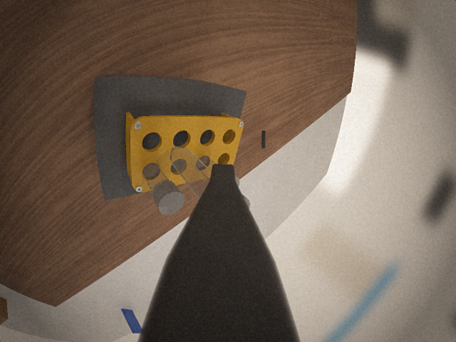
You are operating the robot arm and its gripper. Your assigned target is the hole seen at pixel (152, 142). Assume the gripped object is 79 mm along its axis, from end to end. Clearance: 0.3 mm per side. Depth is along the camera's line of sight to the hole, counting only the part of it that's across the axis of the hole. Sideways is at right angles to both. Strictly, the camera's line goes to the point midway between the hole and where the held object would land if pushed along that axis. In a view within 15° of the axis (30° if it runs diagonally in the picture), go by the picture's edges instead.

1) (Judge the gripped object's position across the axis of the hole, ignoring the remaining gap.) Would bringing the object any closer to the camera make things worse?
No
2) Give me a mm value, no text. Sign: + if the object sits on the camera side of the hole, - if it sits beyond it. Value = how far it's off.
-12.4
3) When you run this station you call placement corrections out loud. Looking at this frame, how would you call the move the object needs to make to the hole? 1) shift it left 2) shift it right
1
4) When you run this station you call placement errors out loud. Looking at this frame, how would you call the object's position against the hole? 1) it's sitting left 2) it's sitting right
2
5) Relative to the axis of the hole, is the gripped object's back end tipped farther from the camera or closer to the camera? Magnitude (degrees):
3 degrees closer
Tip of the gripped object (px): (173, 148)
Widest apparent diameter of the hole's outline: 21 px
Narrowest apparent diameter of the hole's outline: 18 px
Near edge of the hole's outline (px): (145, 135)
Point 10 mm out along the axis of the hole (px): (155, 147)
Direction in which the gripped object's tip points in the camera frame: [-0.58, -0.48, 0.66]
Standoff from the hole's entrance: 9.5 mm
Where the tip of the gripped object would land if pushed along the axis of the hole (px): (169, 144)
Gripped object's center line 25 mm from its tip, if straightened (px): (188, 163)
